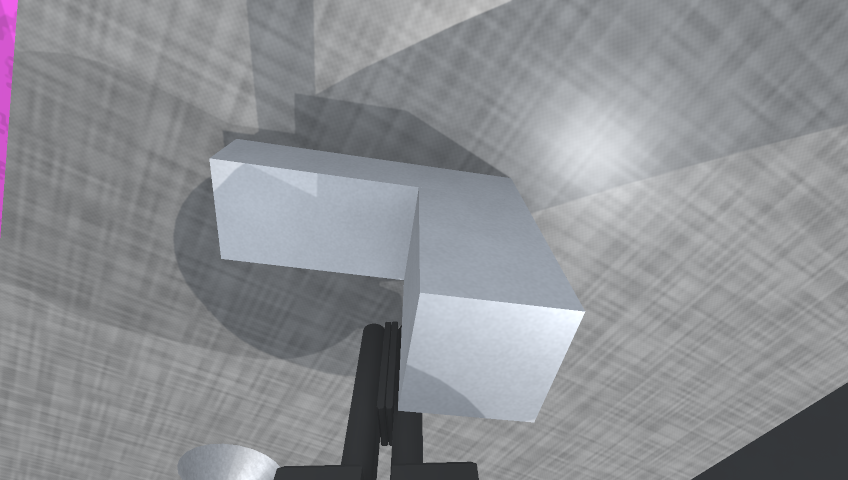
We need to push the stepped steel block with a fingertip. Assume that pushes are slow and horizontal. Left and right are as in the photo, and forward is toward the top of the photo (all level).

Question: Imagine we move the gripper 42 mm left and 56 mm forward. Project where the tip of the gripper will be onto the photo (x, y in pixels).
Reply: [218, 176]

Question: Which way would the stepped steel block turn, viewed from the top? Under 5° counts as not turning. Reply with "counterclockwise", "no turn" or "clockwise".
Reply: clockwise
